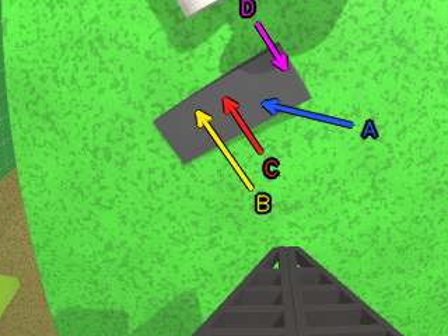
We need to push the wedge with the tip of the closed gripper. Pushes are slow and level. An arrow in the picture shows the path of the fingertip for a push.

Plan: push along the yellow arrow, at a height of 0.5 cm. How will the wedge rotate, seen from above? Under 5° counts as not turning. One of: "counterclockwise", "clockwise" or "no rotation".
clockwise
